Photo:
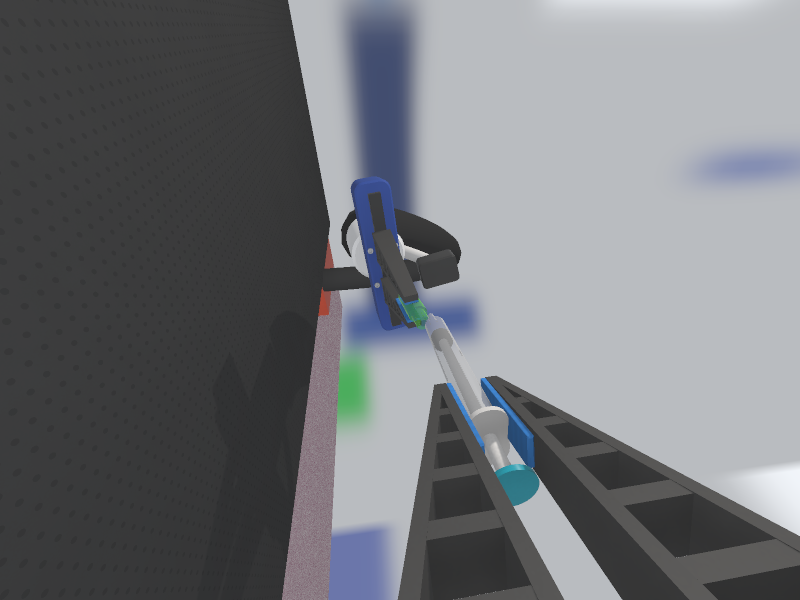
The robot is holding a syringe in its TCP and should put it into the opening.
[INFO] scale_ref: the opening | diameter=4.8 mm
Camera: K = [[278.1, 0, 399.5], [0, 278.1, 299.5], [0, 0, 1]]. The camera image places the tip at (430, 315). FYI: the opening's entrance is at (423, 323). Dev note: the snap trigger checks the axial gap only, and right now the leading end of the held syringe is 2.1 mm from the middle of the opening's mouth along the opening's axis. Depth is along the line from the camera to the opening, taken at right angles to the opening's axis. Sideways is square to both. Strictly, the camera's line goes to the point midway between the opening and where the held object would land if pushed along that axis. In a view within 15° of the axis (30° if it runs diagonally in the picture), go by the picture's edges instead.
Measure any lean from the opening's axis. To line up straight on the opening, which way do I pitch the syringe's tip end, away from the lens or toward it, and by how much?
Toward the lens, 11°
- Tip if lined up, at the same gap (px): (424, 324)
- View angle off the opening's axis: 38°
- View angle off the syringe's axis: 27°
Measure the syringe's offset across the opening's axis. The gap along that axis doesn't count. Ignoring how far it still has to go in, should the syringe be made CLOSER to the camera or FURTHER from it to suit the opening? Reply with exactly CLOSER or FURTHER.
FURTHER
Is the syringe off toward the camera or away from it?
toward
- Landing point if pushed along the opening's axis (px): (429, 314)
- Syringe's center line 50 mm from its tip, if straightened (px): (469, 373)
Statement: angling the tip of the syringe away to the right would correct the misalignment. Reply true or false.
false
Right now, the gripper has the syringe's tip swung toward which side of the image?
Right
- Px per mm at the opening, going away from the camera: 1.3
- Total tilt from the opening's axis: 12°
